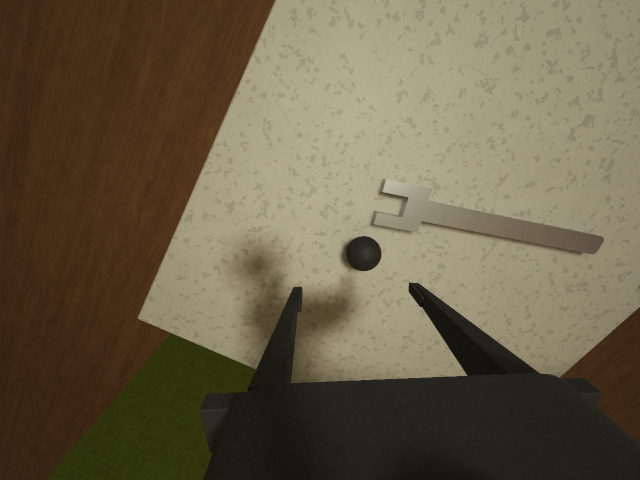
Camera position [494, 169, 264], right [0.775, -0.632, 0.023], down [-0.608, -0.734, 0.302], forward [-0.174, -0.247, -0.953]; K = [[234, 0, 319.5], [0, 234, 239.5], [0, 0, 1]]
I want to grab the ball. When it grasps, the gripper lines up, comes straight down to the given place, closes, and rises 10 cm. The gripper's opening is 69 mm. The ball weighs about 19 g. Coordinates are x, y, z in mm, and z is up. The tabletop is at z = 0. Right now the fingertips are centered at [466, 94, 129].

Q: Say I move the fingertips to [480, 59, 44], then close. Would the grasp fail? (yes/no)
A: yes

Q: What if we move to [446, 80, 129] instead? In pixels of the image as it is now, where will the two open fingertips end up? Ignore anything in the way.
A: [293, 321] and [394, 317]

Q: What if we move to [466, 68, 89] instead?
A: [325, 286] and [406, 283]
